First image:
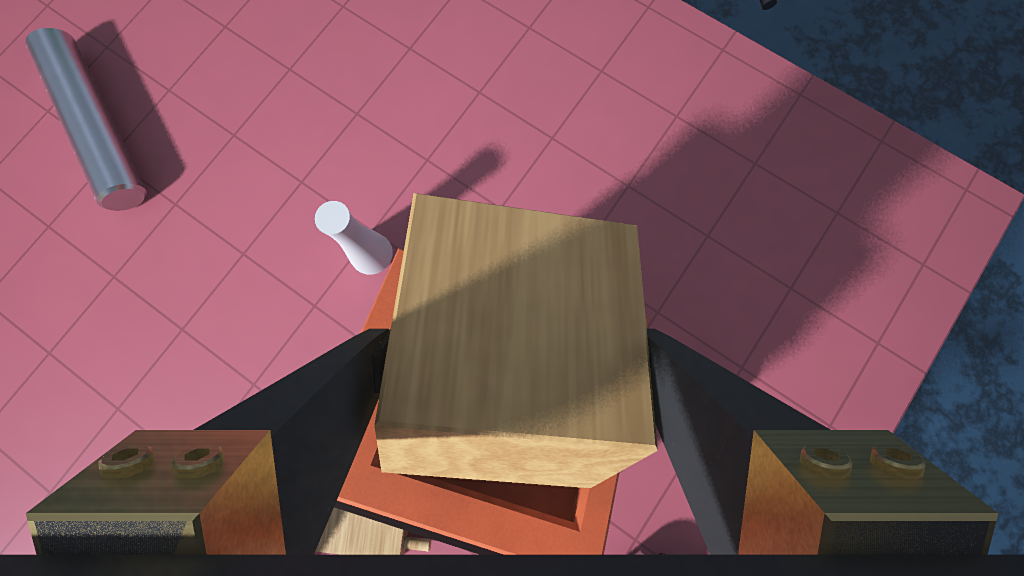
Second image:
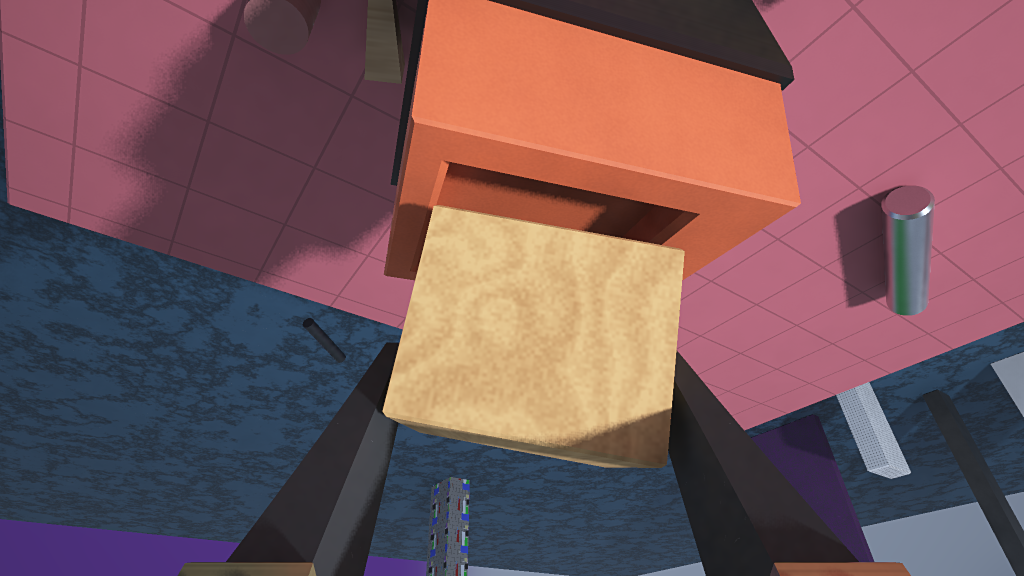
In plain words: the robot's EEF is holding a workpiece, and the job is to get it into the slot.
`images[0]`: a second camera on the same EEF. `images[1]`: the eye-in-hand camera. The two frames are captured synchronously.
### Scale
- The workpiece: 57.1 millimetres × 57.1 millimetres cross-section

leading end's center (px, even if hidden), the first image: (494, 381)
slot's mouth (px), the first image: (504, 394)
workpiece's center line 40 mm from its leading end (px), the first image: (519, 323)
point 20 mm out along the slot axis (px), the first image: (507, 375)
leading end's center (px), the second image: (546, 268)
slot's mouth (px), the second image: (535, 246)
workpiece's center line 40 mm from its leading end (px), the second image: (521, 415)
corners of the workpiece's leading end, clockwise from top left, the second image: (438, 204), (680, 248), (622, 313), (453, 283)
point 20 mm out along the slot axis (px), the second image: (532, 315)
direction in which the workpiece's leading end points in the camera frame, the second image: [0.18, -0.93, 0.31]
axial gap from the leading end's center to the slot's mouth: 0.0054 m
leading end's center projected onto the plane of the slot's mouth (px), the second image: (546, 251)
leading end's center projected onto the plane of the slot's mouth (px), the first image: (493, 386)

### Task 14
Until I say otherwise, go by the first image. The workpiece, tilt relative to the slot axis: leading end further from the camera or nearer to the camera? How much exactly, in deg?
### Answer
nearer, 4°

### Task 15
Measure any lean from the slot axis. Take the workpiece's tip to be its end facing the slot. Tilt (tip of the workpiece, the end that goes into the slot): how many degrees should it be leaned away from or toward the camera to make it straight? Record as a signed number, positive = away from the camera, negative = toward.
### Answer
4°

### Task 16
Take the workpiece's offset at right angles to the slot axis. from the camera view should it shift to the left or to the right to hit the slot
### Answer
to the right

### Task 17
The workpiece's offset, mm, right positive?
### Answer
-3.6 mm

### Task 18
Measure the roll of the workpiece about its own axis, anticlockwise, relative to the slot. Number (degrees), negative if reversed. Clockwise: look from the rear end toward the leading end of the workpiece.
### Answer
13

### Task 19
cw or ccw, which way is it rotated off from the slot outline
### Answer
ccw

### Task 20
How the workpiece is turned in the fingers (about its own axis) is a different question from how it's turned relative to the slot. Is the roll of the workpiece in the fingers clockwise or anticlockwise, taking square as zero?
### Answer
clockwise

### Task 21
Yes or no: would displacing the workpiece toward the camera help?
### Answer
Yes

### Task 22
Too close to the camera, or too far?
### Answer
Too far.

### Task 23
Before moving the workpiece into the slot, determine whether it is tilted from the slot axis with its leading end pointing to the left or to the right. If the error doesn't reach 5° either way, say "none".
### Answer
left

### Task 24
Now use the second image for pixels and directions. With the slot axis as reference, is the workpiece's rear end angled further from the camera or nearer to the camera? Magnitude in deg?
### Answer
further, 3°

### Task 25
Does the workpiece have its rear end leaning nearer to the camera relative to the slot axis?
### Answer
no

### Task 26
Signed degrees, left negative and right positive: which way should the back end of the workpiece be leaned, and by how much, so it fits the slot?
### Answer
+7°
